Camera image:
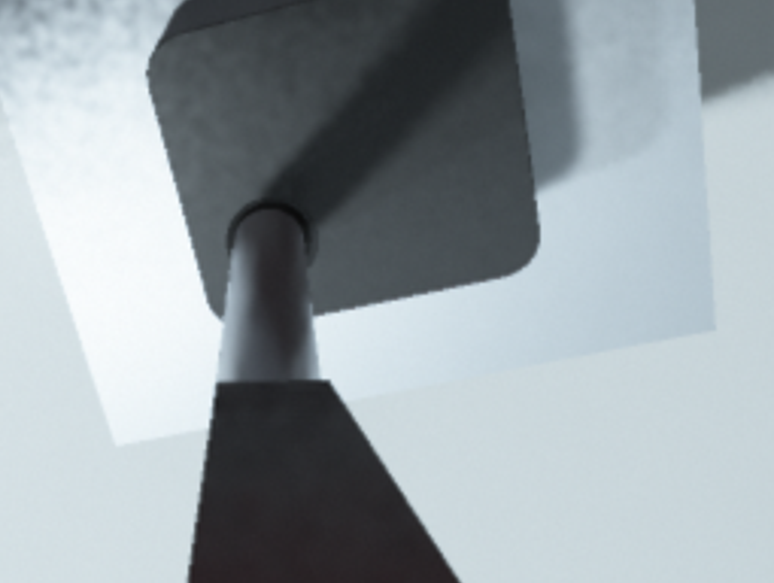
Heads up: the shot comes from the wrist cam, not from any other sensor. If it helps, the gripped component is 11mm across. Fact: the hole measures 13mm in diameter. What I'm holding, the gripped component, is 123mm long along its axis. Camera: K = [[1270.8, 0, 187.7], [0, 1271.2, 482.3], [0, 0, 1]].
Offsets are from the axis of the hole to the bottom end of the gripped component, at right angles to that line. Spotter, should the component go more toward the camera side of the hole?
No
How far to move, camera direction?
3.6 mm away from the camera.
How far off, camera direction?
3.6 mm too close to the camera.
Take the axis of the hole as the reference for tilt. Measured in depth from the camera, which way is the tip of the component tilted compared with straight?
Away from the camera
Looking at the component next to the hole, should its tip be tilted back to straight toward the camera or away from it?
Its tip should be tilted back toward the camera.
